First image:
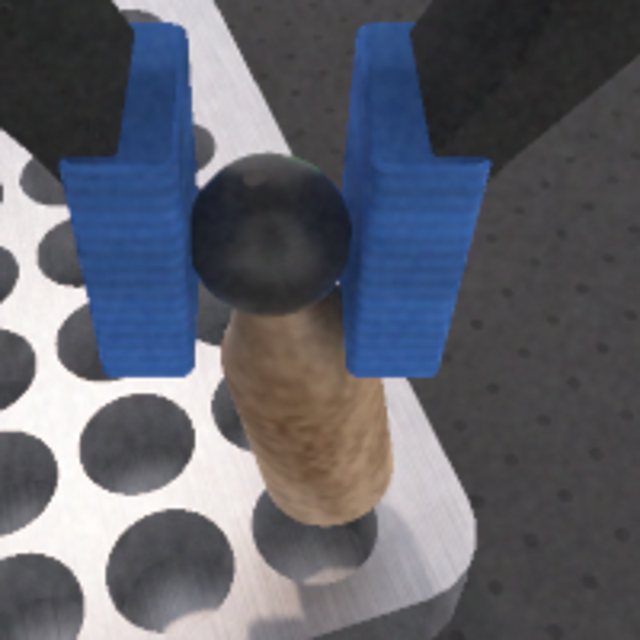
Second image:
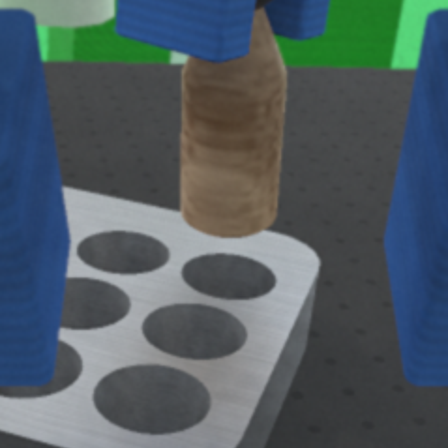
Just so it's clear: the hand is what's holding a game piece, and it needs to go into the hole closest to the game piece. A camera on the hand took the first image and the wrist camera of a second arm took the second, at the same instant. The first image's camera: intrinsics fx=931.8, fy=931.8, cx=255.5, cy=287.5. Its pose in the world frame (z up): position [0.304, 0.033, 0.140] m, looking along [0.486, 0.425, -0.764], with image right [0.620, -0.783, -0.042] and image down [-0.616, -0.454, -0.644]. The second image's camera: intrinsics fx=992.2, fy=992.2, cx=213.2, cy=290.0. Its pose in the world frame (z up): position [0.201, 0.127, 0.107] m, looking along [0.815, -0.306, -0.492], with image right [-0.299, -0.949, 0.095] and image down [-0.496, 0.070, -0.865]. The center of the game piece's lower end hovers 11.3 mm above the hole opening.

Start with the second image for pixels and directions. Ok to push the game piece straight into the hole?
Not yet. Tilt the game piece's upper end 3° to the right and 7° away from the viewer, pivoting on its bottom. Move the game piece 1.4 mm to the right and 2.9 mm toward the viewer. Then push it straight in.
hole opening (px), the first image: [314, 523]
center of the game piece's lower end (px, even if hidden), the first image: [327, 465]
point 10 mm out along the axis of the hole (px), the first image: [314, 489]
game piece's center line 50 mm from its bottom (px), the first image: [262, 207]
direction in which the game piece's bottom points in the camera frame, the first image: [0.18, 0.62, 0.76]
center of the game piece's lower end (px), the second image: [228, 213]
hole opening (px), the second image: [228, 275]
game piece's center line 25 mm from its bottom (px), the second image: [234, 87]
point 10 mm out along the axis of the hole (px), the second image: [234, 227]
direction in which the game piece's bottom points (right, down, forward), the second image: [-0.03, 0.80, 0.60]
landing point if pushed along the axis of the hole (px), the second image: [222, 267]
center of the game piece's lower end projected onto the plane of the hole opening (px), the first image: [326, 505]

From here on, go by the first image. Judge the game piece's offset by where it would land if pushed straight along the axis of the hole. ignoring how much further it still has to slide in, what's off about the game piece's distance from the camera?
it's too far

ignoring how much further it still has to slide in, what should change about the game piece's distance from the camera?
make it closer
